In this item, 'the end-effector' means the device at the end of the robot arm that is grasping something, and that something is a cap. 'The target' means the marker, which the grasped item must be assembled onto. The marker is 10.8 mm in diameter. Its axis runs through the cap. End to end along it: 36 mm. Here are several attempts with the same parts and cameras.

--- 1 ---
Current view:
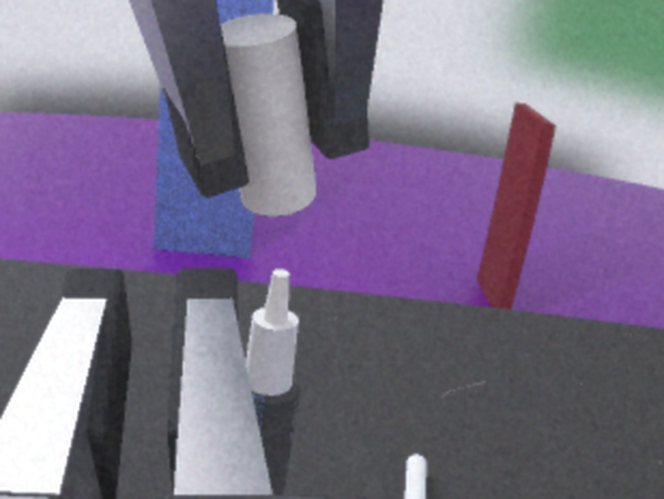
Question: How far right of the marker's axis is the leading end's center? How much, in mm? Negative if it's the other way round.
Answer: -2.2
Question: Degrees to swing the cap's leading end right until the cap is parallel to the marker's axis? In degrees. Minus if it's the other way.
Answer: -12
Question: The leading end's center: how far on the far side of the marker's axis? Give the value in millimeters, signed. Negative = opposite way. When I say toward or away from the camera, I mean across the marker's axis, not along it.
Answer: +5.3
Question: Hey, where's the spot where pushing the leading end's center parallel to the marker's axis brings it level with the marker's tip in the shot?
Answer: (271, 261)
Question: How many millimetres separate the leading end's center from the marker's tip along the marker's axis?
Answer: 15.0 mm

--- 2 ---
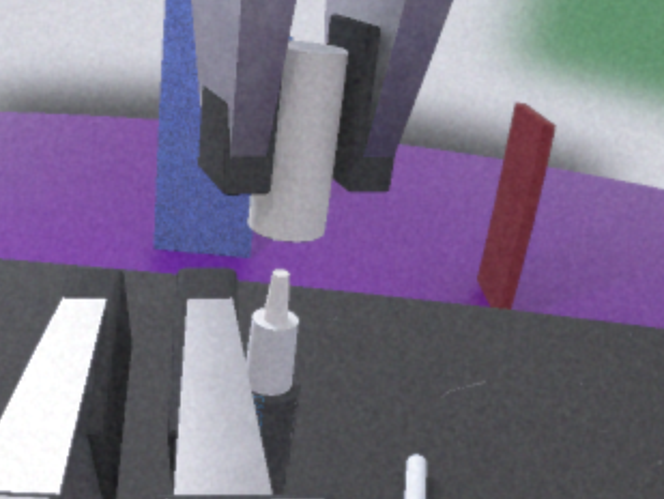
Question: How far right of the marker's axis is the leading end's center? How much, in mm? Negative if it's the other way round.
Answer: 0.0
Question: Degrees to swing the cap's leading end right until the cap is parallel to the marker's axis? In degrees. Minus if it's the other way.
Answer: 0
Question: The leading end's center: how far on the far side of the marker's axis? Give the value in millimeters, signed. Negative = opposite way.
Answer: 0.0
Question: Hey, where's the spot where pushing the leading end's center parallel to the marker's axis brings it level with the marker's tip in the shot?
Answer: (281, 273)
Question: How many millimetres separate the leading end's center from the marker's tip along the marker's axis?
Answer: 10.1 mm

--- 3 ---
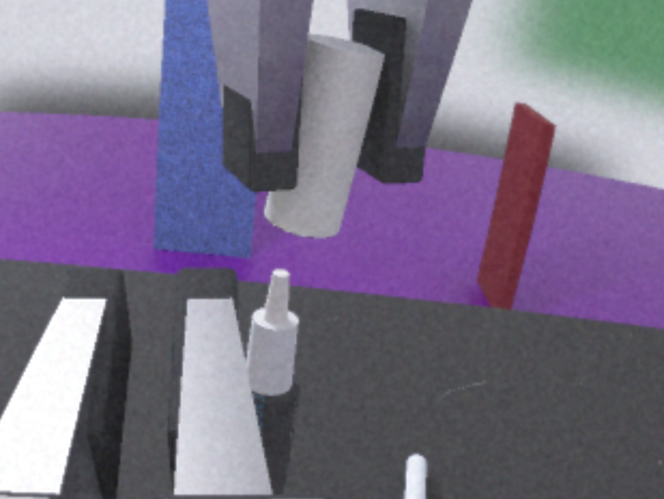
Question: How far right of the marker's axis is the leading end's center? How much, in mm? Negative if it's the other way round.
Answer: +2.9
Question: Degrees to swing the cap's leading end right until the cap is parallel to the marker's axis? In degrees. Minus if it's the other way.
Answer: +6
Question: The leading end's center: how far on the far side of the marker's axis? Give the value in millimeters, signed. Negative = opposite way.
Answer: +0.6
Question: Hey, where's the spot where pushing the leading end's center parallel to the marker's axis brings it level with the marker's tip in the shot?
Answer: (295, 273)
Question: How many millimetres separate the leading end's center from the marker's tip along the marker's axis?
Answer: 11.5 mm

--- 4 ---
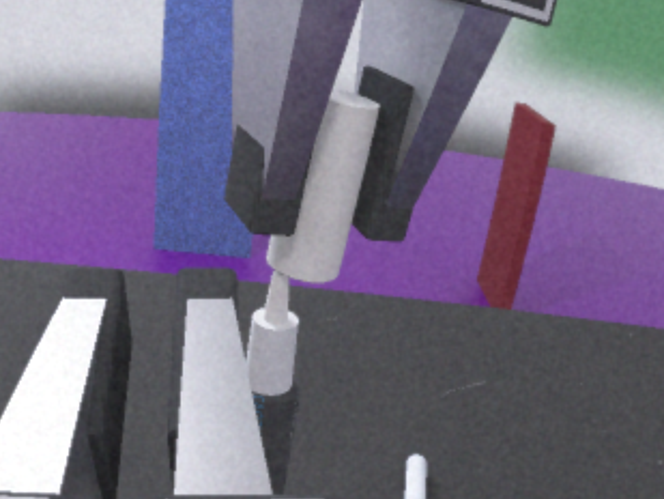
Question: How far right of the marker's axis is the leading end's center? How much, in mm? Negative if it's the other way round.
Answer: +4.2
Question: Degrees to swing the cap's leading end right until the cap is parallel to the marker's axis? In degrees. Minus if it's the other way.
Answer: +5
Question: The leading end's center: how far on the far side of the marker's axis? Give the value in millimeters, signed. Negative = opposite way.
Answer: +2.9
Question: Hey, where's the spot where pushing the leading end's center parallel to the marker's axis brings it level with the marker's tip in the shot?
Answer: (301, 269)
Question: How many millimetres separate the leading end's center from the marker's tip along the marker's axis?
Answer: 0.8 mm

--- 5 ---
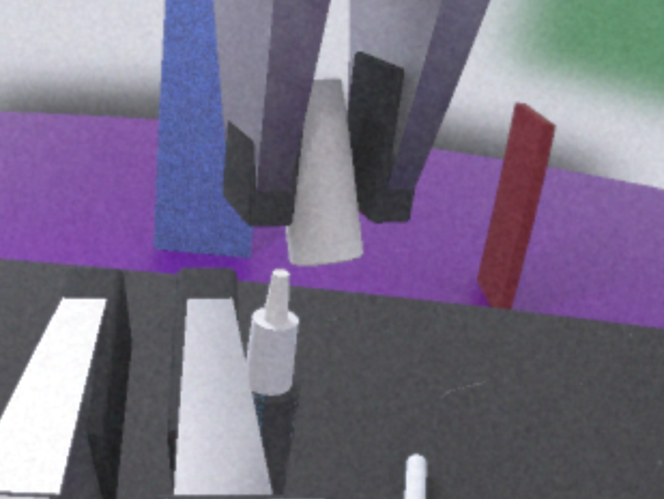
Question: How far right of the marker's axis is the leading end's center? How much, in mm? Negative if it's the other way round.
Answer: +8.9
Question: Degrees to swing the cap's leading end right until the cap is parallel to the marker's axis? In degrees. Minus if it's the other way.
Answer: -14
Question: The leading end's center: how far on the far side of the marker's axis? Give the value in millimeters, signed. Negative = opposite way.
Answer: +4.0
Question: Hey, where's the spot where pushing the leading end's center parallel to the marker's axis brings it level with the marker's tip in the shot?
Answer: (324, 271)
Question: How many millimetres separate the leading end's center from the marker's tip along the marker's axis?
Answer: 2.9 mm

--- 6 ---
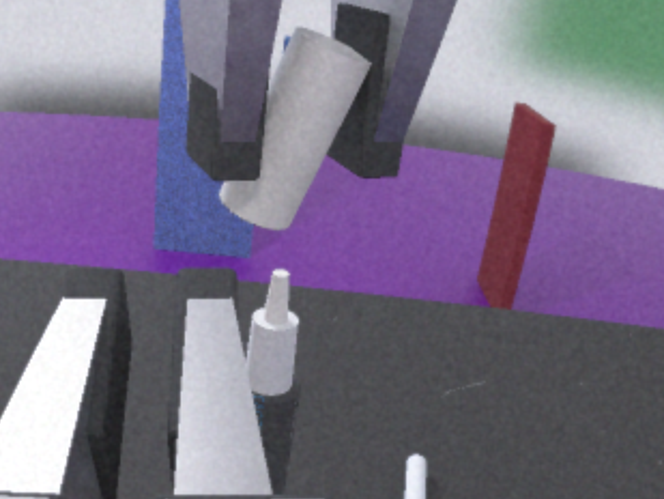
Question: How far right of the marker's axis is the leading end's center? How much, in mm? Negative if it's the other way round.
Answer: -6.7
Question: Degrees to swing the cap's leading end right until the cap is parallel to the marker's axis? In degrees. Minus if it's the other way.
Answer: +19
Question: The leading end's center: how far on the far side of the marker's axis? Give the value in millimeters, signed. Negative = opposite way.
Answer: +0.8
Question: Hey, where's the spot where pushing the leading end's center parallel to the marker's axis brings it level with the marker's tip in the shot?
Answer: (248, 267)
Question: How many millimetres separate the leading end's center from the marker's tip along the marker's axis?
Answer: 13.0 mm

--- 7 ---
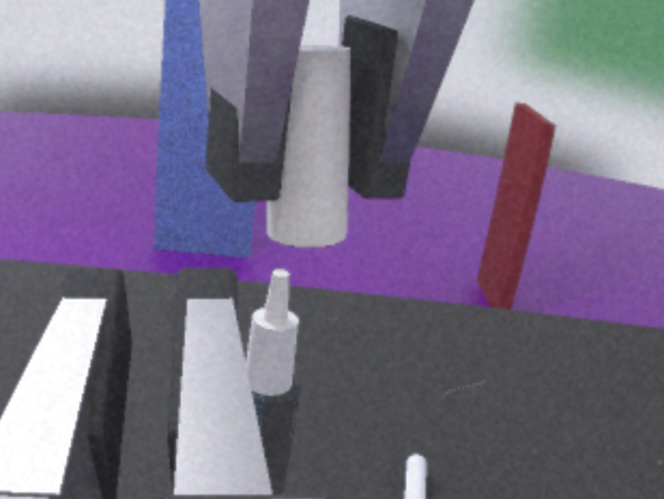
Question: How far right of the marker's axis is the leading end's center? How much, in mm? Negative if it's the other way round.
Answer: +4.2
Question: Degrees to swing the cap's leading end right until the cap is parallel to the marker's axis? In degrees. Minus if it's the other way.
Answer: -6
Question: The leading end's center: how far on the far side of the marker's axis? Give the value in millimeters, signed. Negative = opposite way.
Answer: -3.2
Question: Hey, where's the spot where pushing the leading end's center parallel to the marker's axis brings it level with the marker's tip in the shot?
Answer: (300, 282)
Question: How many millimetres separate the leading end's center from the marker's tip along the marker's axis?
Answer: 10.3 mm
